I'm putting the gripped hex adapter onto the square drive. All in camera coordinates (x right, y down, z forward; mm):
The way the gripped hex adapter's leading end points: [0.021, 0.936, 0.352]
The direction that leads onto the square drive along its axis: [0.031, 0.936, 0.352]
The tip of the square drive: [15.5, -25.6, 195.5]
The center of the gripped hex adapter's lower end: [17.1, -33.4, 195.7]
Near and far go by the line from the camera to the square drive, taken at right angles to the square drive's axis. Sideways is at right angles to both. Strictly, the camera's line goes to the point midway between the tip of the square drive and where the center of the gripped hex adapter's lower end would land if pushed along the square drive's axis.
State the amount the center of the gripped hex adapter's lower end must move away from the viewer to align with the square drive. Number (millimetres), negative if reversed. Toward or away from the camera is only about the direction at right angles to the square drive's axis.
-3
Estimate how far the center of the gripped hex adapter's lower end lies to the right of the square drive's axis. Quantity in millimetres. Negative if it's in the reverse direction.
2
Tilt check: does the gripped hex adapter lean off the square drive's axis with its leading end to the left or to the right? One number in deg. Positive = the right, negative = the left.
-0.6
